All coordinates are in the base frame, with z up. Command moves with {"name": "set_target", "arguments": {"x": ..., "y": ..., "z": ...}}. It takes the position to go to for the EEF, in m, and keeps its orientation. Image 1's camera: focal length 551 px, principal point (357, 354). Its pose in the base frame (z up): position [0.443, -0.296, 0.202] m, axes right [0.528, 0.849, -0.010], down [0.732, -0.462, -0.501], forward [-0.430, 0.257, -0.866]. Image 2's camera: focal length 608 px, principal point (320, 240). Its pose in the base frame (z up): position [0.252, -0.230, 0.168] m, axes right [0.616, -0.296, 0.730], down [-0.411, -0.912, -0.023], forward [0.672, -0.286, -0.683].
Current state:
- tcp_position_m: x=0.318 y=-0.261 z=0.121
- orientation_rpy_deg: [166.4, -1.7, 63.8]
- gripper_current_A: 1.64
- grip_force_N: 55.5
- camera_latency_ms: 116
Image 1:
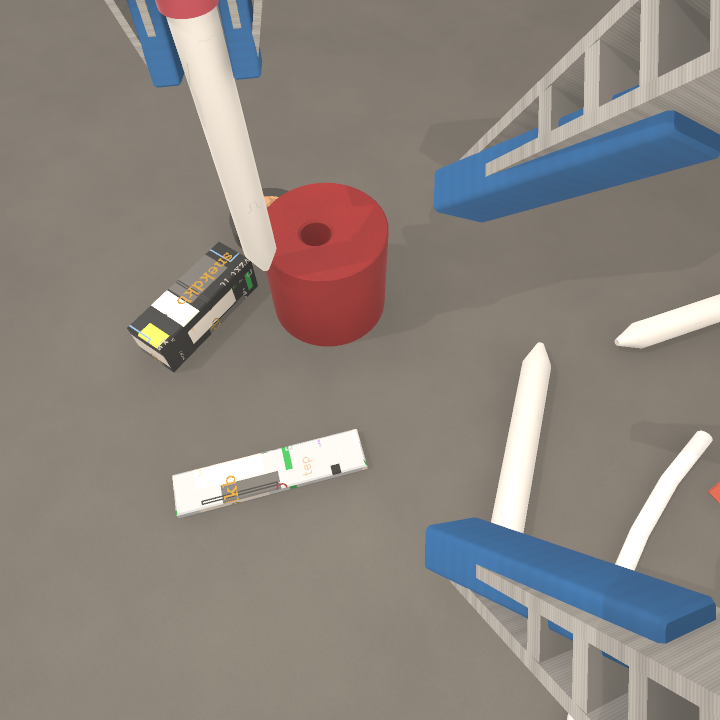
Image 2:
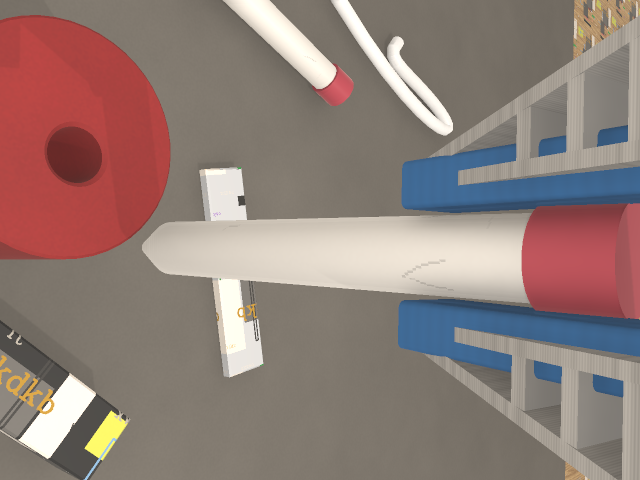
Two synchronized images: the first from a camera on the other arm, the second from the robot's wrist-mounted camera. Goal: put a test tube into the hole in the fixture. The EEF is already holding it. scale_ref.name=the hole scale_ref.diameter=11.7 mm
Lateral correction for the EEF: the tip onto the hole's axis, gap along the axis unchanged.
{"name": "set_target", "arguments": {"x": 0.312, "y": -0.237, "z": 0.121}}
